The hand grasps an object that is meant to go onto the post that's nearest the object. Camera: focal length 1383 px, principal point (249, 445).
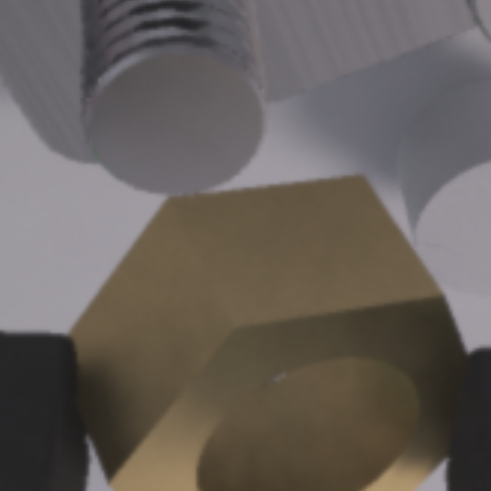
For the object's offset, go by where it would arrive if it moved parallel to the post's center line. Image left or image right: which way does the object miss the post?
Image right

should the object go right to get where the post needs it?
no

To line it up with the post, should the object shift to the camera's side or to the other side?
the camera's side

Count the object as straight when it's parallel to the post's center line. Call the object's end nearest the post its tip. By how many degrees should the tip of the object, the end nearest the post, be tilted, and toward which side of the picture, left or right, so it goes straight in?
16° to the right

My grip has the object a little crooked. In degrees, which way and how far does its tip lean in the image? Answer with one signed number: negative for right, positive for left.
16°

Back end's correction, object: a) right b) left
b
